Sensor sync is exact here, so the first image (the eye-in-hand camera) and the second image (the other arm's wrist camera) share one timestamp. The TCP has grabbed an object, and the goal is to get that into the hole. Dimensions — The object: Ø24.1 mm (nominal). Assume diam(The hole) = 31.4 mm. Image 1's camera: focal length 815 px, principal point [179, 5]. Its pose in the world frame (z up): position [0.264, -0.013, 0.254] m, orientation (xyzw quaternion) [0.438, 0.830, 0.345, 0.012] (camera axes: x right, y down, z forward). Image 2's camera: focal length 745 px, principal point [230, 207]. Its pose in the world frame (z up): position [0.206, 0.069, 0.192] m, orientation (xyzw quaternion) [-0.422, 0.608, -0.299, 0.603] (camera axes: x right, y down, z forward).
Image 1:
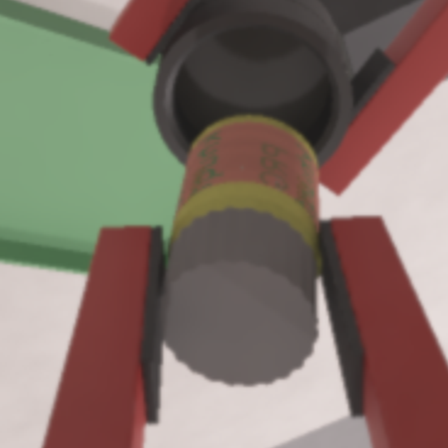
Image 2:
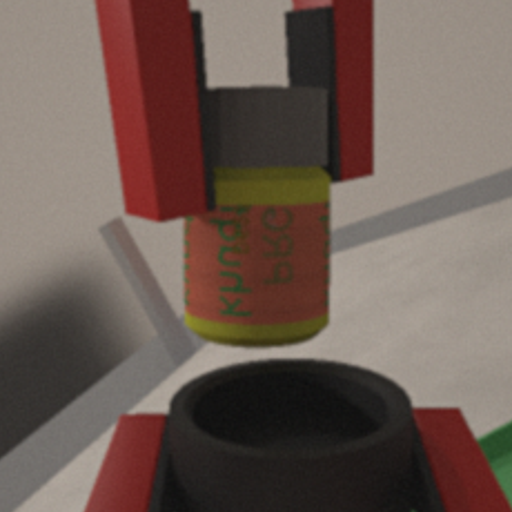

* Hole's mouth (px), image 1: [251, 105]
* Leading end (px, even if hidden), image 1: [252, 166]
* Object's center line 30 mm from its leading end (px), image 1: [241, 278]
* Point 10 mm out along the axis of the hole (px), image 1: [251, 130]
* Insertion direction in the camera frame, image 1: [0.08, -0.35, 0.93]
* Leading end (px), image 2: [256, 331]
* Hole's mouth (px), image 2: [288, 400]
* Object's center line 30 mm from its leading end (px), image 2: [256, 151]
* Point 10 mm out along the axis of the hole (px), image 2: [287, 340]
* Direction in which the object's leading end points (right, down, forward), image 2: [0.01, 1.00, 0.09]
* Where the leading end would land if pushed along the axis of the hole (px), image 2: [258, 386]
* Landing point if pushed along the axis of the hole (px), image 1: [252, 140]

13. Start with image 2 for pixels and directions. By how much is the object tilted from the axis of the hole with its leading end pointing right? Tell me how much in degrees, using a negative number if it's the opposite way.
-2

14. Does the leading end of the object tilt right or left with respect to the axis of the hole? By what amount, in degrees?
Left, 2°

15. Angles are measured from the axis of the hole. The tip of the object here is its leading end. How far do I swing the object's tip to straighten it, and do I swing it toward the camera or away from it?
4°, away from the camera

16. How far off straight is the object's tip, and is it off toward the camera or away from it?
4°, toward the camera

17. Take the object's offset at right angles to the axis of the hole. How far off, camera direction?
6.1 mm too far from the camera.

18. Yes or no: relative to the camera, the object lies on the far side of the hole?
Yes

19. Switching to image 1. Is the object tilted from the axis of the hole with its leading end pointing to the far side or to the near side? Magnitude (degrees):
Near side, 2°

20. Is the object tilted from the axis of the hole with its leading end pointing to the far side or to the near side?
Near side
